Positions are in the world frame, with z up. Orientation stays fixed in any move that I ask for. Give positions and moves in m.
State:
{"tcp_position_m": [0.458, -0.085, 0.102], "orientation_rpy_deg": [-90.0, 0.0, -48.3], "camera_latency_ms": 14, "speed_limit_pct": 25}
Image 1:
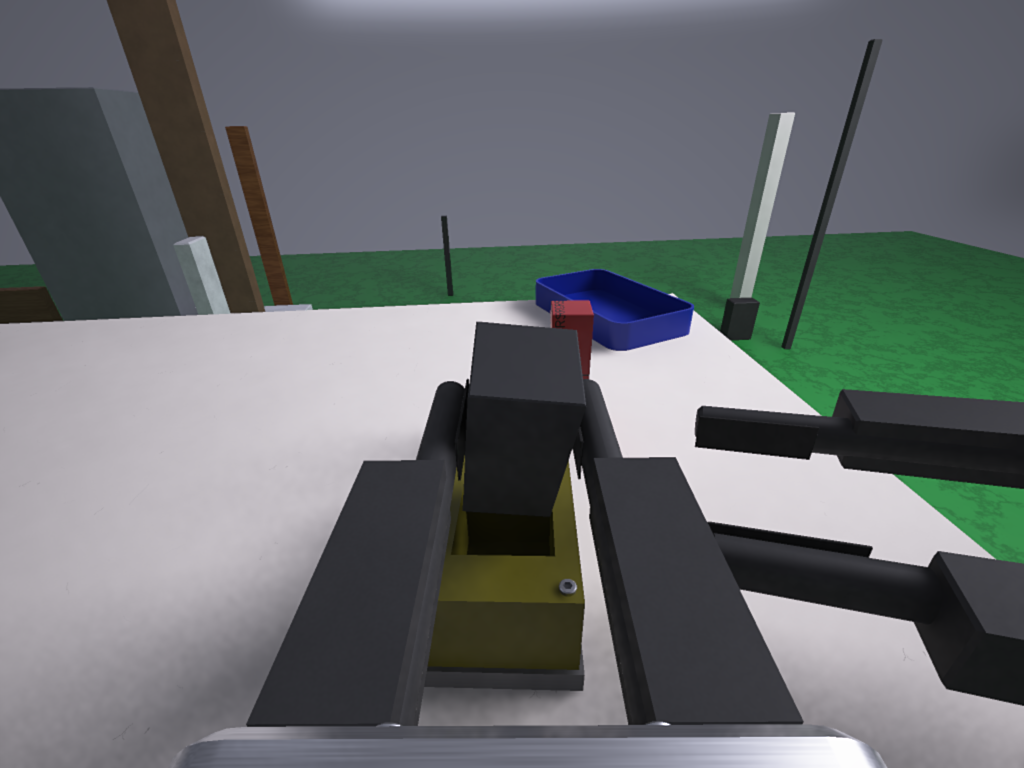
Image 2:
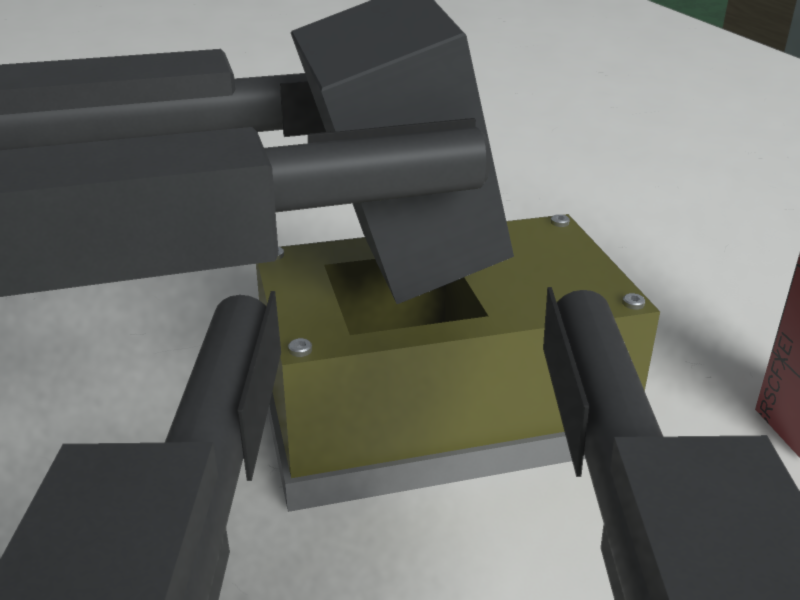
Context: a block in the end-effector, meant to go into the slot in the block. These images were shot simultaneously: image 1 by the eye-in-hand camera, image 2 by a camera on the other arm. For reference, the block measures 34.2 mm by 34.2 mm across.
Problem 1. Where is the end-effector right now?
[0.458, -0.085, 0.102]
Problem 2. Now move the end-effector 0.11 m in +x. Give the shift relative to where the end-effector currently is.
[0.110, 0.000, 0.000]
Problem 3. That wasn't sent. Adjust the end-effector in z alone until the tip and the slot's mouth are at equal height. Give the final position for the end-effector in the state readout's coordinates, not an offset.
[0.458, -0.085, 0.089]
